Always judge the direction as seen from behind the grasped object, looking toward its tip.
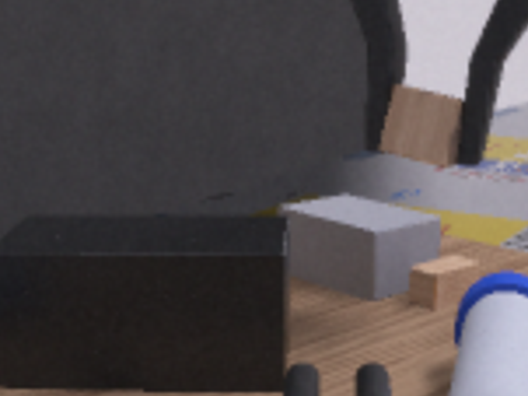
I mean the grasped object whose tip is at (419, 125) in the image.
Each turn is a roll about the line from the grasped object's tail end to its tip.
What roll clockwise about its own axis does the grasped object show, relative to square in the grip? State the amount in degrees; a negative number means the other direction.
-6.2
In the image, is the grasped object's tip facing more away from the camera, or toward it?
toward
